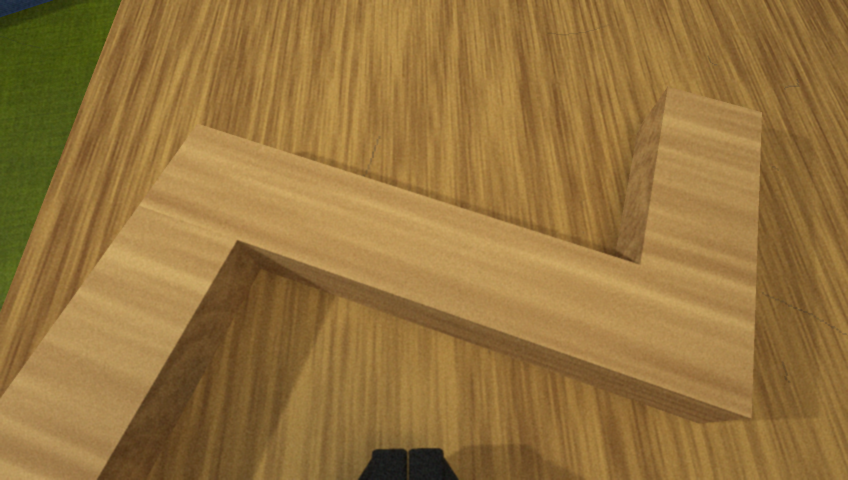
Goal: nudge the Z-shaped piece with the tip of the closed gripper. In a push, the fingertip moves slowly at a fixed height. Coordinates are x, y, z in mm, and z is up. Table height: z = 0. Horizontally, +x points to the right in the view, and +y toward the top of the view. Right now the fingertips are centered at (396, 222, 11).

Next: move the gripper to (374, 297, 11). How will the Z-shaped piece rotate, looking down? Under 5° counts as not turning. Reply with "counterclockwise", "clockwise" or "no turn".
clockwise
